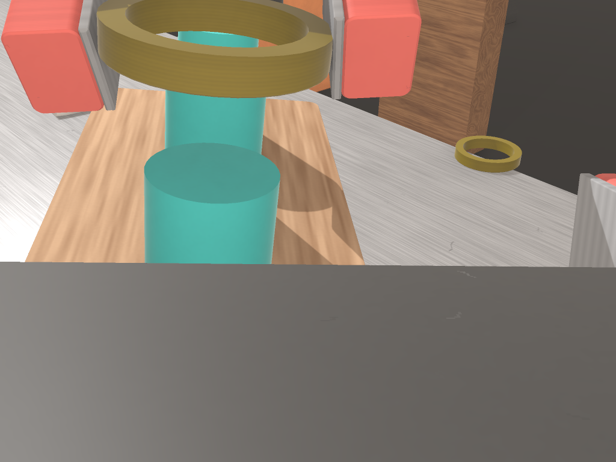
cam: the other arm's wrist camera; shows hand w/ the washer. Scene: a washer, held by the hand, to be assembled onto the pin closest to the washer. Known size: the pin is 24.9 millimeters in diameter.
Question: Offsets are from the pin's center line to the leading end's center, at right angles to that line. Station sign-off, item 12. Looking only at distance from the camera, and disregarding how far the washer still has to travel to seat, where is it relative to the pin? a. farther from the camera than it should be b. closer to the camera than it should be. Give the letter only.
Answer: a
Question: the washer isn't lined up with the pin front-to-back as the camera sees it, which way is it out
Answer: back, away from the camera
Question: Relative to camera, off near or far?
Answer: Far
